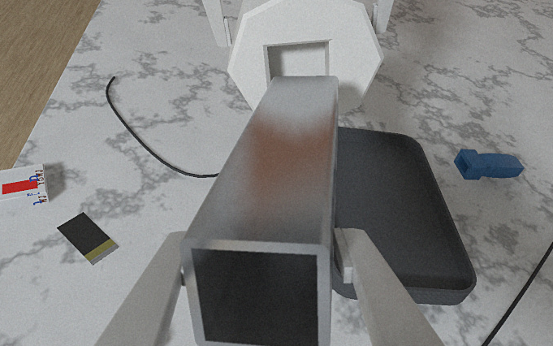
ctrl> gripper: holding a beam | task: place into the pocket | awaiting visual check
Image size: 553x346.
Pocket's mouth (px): x=299, y=73
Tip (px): x=305, y=107
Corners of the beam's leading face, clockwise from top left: x=271, y=76, x=338, y=75, x=338, y=137, x=275, y=137
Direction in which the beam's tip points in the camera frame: [0.15, -0.39, 0.91]
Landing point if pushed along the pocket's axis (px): x=299, y=73
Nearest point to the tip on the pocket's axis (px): x=305, y=107
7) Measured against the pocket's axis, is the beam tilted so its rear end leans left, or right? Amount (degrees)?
Left, 8 degrees
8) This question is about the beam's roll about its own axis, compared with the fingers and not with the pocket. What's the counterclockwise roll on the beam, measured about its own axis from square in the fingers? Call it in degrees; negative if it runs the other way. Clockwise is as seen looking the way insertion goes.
3
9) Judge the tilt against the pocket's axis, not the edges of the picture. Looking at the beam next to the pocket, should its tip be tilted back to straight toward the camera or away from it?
Its tip should be tilted back toward the camera.
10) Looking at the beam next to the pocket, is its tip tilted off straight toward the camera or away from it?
Its tip is tilted off away from the camera.
